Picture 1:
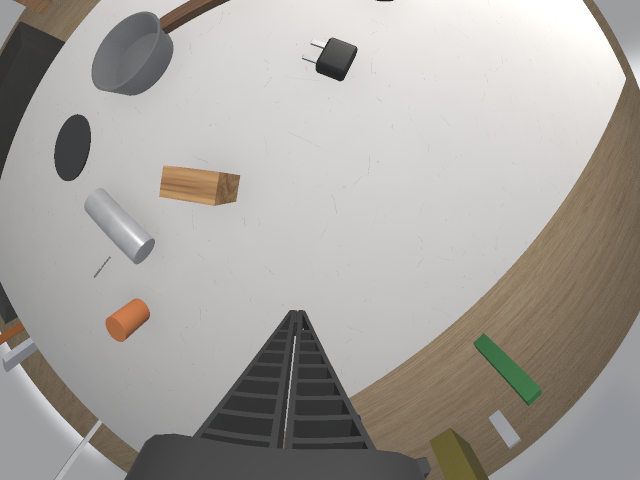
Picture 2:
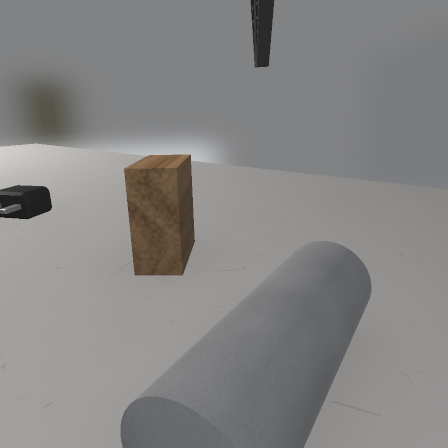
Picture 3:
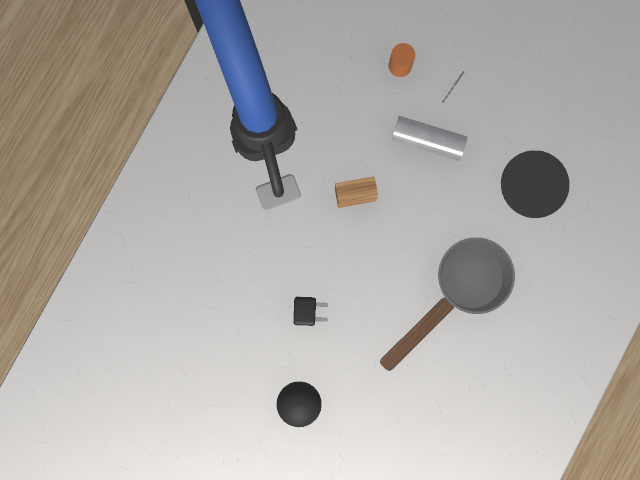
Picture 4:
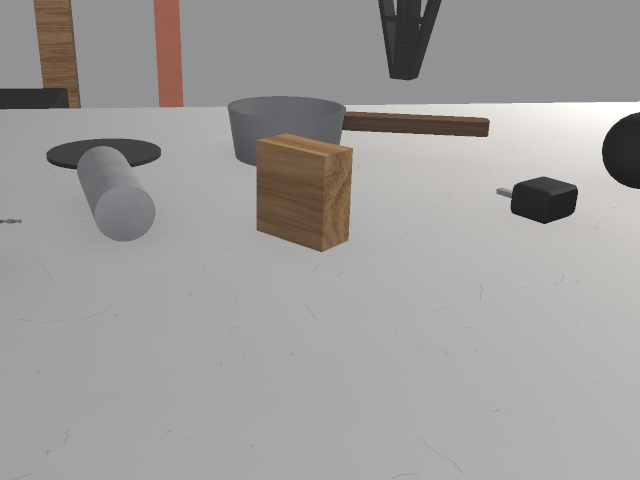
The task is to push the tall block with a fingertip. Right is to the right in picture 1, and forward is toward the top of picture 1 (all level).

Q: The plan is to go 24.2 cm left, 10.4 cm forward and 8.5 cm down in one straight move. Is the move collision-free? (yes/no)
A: yes
